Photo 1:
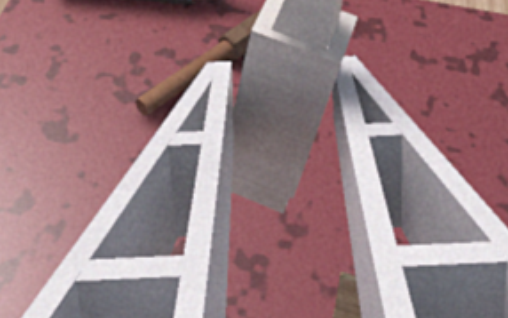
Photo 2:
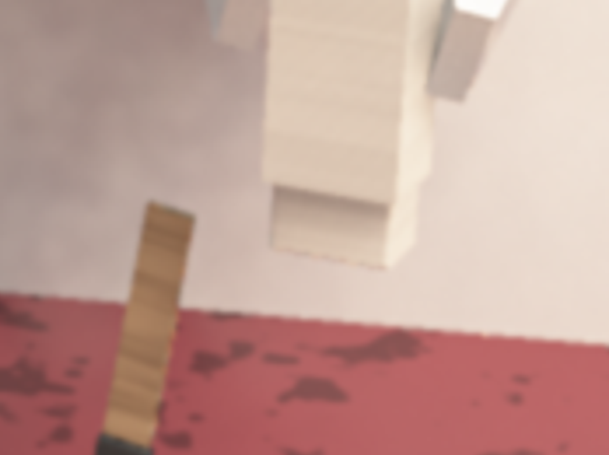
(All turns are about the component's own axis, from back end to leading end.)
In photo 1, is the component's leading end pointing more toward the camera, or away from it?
away
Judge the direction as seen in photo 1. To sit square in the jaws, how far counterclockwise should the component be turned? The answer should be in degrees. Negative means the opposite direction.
20
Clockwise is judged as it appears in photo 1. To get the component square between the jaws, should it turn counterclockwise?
yes
